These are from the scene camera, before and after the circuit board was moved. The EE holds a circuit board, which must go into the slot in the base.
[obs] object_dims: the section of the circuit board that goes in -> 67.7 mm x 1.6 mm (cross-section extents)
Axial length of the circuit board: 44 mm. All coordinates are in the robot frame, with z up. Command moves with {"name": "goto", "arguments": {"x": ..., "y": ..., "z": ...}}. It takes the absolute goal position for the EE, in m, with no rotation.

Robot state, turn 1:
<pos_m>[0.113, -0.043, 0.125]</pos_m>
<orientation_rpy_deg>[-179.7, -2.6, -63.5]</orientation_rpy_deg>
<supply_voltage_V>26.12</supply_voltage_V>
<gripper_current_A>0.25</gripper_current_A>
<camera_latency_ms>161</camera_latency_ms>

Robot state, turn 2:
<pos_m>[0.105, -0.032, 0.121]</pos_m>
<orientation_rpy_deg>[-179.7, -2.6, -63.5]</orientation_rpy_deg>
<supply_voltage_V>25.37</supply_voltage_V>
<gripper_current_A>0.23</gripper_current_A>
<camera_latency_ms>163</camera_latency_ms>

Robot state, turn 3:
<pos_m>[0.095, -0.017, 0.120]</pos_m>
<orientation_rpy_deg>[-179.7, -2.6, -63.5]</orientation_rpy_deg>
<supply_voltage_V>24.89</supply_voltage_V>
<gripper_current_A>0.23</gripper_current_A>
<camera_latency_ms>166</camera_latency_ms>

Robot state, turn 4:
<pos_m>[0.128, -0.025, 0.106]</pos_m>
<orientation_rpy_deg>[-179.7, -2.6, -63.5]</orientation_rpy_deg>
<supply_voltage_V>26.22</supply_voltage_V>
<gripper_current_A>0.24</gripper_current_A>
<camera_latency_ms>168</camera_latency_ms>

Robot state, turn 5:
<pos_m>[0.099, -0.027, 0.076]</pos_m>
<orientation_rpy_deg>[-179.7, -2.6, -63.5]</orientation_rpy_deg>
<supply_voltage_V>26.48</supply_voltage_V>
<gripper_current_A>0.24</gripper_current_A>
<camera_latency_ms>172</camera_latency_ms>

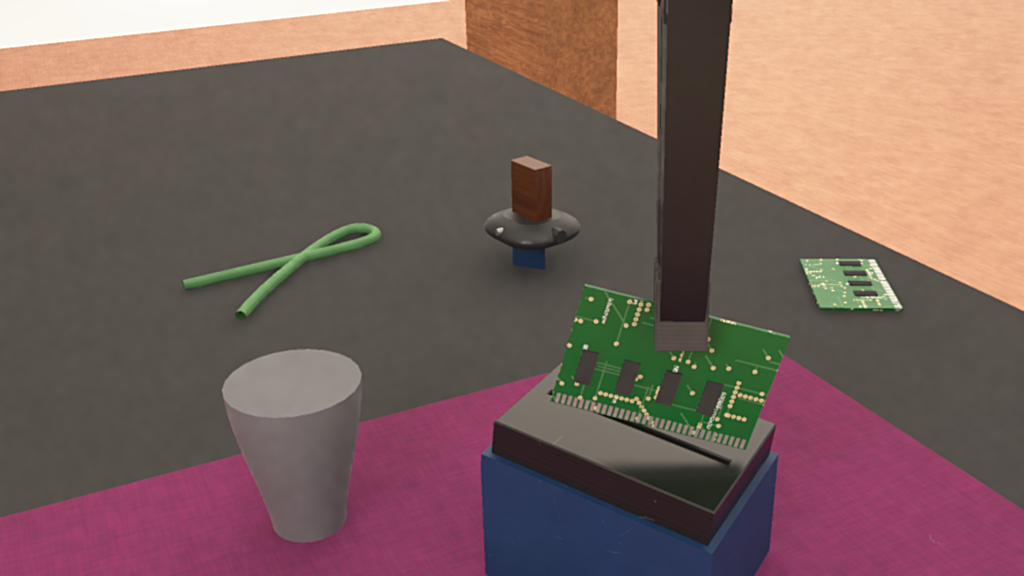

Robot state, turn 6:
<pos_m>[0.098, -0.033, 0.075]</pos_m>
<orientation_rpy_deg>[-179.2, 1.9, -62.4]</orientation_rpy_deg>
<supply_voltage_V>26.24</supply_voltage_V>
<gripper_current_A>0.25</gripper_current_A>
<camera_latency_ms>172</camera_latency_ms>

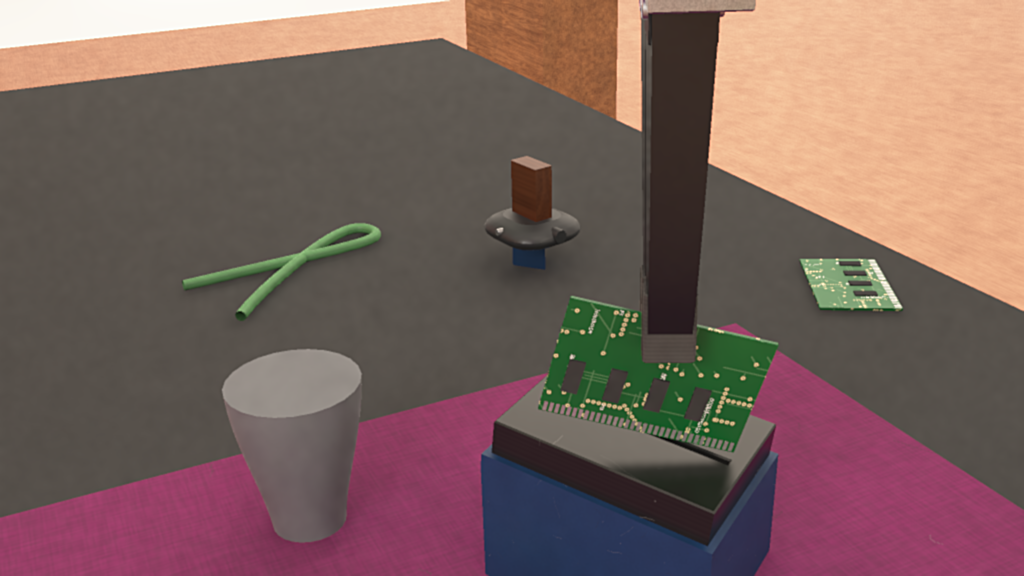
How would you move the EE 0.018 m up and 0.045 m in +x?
{"name": "goto", "arguments": {"x": 0.143, "y": -0.033, "z": 0.093}}
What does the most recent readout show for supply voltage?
26.24 V
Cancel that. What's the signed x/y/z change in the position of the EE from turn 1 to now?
[-0.015, 0.010, -0.050]
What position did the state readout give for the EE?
[0.098, -0.033, 0.075]
